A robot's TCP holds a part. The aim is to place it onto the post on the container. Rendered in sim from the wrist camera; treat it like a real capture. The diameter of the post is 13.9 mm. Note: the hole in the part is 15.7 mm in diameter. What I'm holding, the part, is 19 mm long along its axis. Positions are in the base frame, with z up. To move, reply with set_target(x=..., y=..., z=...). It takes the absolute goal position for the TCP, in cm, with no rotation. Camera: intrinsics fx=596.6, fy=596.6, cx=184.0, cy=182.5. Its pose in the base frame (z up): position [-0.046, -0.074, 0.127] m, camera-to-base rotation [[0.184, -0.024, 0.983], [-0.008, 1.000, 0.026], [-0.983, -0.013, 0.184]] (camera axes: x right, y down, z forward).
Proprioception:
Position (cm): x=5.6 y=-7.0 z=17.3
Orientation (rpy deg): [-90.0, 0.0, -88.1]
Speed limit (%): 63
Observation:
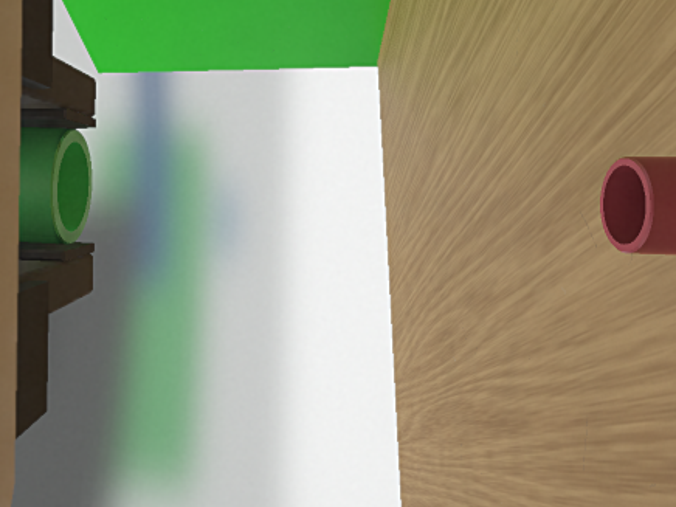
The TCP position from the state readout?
x=5.6 y=-7.0 z=17.3
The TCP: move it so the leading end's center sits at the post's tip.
set_target(x=5.3, y=-6.9, z=8.8)
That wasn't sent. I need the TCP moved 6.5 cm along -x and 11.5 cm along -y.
set_target(x=-0.9, y=-18.5, z=17.3)
